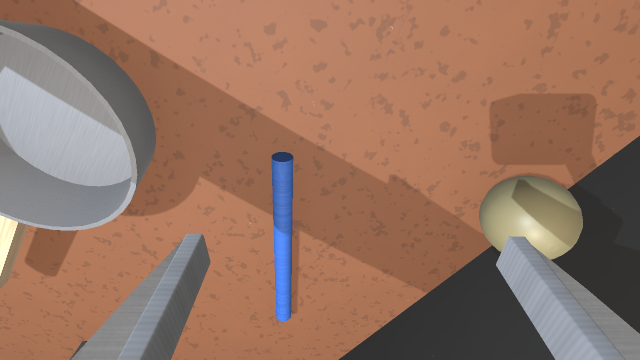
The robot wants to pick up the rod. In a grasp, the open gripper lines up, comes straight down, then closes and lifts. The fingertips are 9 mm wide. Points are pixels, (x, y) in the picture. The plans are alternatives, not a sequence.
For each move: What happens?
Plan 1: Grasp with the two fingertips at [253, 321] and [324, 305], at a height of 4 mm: A finger catches its edge, and pushes it aside.
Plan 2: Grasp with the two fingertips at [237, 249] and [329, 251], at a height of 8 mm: It's held firmly, and lifts cleanly.
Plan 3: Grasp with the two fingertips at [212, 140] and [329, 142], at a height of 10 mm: The fingers miss it, and close on air.
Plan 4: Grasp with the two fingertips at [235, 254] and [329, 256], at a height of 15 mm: It slips out of the fingers as they lift.
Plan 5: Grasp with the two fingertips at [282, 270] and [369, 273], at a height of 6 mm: A finger hits the rod on the way in.
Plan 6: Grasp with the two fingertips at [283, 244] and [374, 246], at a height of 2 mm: A finger hits the rod on the way in.
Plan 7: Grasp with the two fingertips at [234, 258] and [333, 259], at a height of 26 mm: The fingers miss it, and close on air.
